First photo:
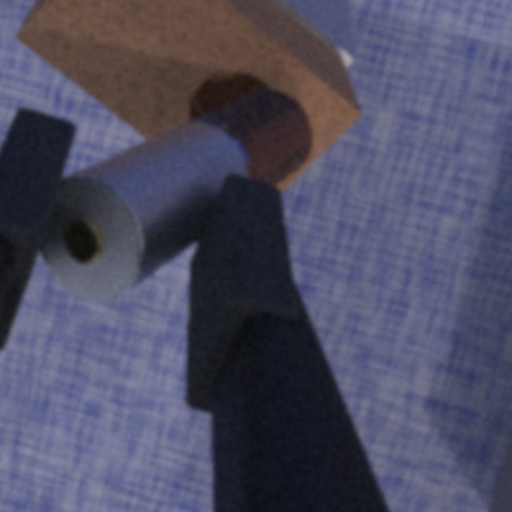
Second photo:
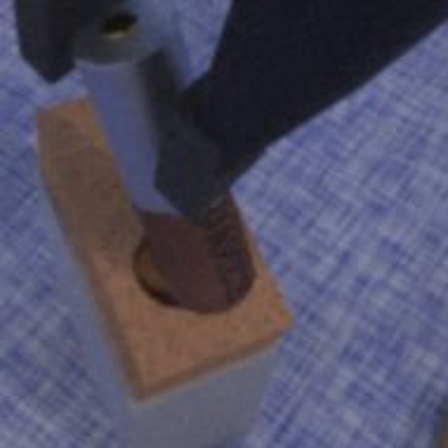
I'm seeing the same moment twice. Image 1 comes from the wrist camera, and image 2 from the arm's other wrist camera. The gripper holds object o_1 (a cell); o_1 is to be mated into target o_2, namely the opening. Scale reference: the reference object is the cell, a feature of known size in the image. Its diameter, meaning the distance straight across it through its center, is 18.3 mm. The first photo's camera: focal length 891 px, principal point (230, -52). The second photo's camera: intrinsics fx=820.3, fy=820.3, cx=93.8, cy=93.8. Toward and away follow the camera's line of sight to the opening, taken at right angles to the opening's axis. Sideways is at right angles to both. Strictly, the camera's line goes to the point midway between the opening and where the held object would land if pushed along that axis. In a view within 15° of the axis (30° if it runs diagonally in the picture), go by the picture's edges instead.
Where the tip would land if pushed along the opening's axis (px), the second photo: (208, 285)
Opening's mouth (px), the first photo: (233, 113)
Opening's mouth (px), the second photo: (178, 263)
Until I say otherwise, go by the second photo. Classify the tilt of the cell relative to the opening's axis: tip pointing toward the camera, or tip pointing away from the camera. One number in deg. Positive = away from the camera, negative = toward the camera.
-13.6
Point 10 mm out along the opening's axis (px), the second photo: (183, 249)
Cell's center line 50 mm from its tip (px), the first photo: (143, 206)
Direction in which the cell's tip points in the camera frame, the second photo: [0.31, 0.75, 0.59]
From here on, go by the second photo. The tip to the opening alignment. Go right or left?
Left
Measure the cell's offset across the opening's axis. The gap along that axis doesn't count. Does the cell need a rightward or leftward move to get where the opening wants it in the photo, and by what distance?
Leftward, 7.7 mm
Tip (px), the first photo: (271, 132)
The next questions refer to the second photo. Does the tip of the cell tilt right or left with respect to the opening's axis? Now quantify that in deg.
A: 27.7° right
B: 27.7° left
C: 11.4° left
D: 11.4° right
A
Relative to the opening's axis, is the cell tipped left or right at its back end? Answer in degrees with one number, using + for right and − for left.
-27.7
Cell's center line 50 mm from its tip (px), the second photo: (147, 98)
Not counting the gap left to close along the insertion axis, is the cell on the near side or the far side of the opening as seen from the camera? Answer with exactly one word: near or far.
near
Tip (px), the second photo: (212, 278)
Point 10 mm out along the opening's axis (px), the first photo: (235, 136)
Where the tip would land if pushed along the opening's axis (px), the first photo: (270, 119)
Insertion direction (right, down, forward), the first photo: [-0.02, -0.29, 0.96]
